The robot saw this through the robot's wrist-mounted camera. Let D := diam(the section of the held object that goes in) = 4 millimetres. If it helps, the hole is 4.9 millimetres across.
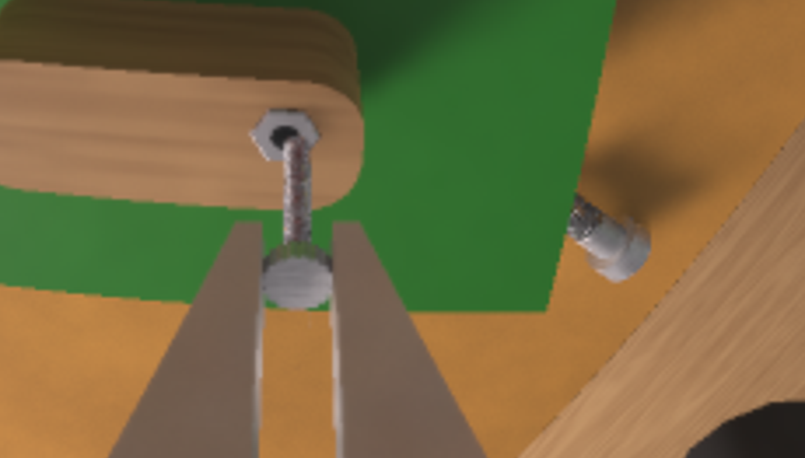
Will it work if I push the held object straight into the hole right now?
Not yet. Move the held object 2.0 mm left and 1.2 mm to the far side. Then guide it straight in.
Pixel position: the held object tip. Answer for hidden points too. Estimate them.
(297, 144)
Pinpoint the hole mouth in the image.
(285, 137)
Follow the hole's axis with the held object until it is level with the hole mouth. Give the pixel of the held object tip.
(297, 131)
